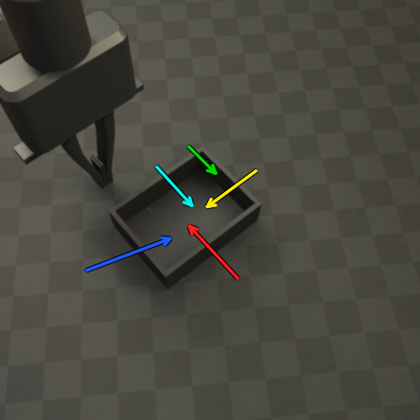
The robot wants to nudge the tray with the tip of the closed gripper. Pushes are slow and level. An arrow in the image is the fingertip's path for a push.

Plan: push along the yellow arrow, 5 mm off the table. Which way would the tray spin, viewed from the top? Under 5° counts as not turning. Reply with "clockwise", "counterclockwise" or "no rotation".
no rotation
